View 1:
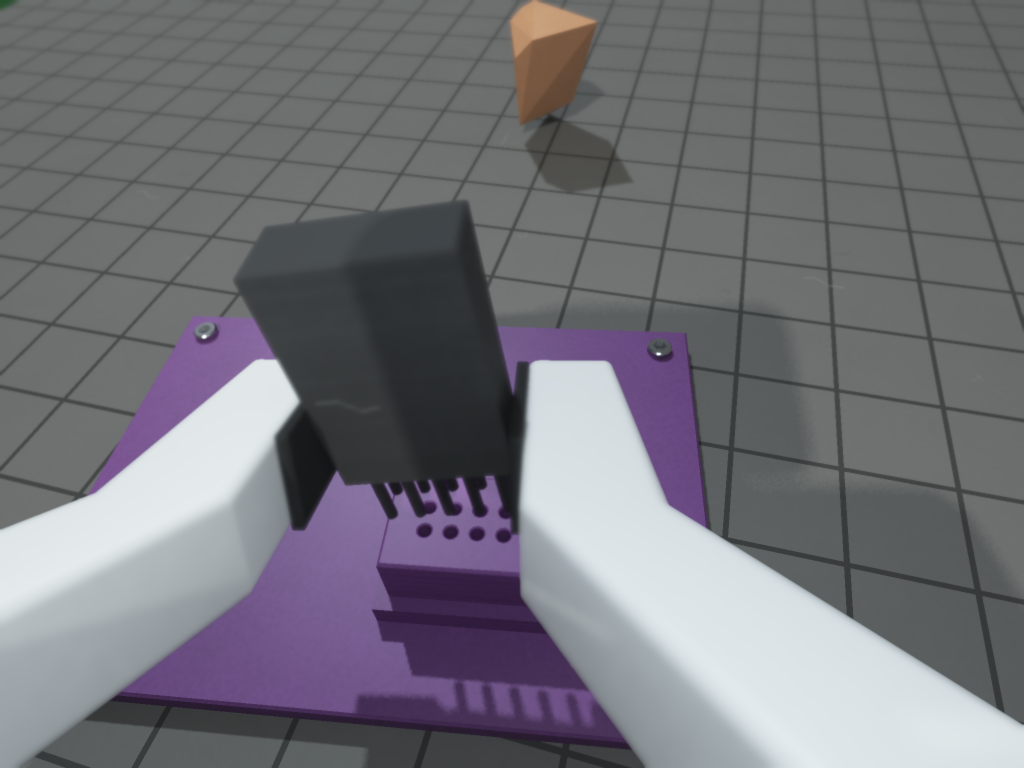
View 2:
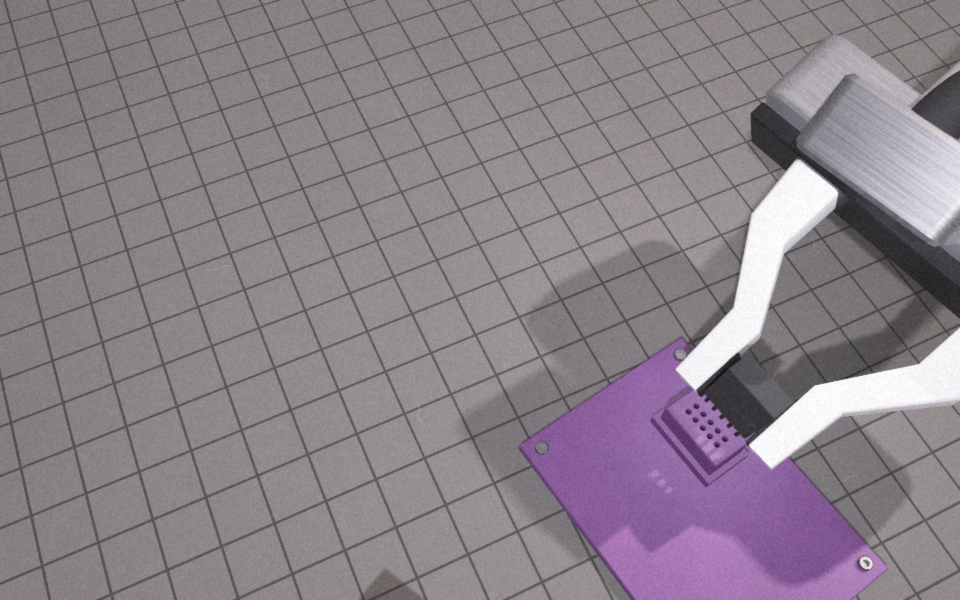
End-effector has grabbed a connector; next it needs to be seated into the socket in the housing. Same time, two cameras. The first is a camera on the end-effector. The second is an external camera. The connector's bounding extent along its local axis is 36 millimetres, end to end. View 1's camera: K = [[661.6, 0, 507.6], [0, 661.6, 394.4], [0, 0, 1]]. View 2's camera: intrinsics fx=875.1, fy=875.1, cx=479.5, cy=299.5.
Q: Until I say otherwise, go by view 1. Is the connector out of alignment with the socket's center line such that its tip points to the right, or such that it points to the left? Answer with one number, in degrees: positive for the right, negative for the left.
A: 6.1
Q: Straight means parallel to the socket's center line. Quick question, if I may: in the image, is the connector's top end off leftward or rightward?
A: It is off 6.1° leftward.
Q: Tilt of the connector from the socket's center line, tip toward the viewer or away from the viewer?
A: Toward
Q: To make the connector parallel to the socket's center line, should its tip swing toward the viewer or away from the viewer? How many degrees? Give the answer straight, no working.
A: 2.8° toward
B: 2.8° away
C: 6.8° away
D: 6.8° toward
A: C
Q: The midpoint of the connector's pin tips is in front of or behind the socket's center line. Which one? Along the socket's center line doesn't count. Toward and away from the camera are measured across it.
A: In front
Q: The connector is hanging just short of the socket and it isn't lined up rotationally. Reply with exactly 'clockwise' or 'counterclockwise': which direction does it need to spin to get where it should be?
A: clockwise
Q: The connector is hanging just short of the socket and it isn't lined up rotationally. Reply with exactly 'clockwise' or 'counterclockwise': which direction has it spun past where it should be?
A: counterclockwise
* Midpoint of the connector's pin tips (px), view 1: (451, 499)
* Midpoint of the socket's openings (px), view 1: (478, 521)
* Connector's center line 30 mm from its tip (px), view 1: (373, 292)
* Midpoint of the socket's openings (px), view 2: (706, 425)
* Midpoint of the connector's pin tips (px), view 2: (725, 414)
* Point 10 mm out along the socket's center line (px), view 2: (714, 413)
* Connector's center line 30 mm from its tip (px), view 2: (755, 390)
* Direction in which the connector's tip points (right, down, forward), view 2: [-0.03, 0.35, 0.94]
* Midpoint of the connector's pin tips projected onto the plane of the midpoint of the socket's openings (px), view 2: (717, 425)
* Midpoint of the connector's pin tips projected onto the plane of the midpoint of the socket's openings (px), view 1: (460, 539)
